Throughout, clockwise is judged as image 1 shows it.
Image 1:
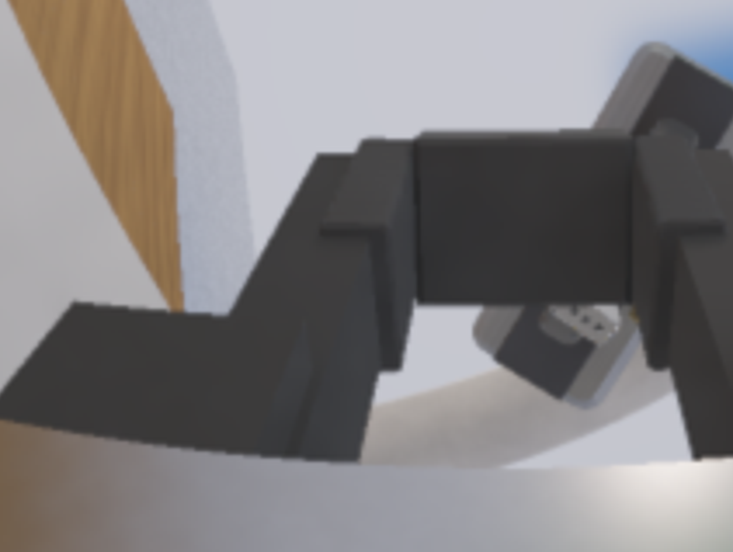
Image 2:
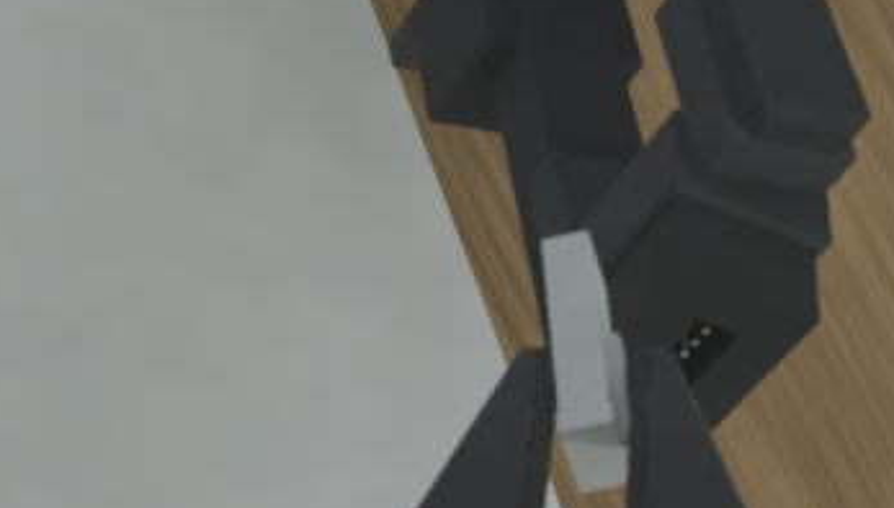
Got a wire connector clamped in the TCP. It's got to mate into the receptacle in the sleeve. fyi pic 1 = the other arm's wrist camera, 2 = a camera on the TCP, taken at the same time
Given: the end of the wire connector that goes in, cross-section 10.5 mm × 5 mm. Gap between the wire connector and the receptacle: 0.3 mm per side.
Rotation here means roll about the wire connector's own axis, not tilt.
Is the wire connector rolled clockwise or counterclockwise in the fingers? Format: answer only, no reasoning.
Clockwise

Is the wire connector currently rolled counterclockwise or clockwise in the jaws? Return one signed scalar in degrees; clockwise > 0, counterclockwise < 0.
8
